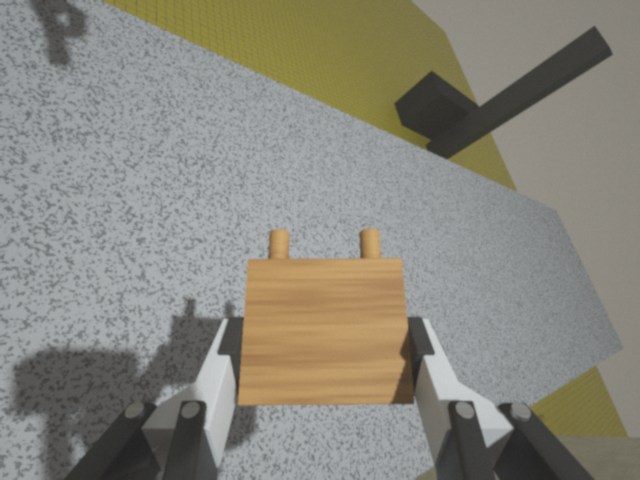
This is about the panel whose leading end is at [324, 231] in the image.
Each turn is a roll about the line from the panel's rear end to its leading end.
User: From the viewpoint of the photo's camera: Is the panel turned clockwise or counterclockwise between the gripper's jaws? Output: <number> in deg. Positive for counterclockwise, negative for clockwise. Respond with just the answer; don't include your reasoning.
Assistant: 0
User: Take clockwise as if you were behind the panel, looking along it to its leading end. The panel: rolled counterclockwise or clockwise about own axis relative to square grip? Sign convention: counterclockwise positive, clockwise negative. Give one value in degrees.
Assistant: 0
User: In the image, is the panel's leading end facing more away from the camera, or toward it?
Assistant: away
